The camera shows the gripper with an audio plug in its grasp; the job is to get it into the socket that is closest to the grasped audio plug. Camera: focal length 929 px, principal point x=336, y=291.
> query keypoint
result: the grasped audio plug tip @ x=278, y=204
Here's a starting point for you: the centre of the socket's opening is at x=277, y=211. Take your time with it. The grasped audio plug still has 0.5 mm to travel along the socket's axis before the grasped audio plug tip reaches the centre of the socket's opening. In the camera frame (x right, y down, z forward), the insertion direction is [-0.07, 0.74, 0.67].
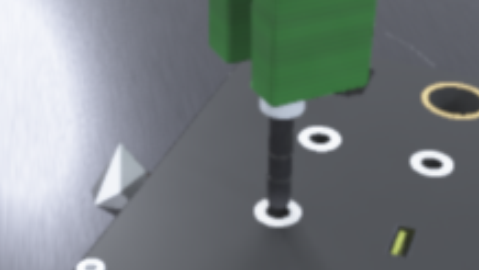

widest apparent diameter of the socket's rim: 26 px
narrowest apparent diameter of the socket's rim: 16 px
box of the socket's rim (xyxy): [264, 203, 291, 219]
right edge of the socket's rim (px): x=291, y=212
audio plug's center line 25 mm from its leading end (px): x=281, y=124
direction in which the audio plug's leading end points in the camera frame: [-0.07, 0.74, 0.67]
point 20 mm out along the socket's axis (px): x=280, y=148
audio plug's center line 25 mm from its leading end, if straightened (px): x=281, y=124

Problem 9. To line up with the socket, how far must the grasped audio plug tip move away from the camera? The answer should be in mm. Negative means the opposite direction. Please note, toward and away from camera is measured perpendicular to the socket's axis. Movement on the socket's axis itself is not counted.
-2.7

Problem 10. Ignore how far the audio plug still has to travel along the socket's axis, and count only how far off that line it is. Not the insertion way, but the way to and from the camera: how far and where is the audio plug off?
2.7 mm too far from the camera
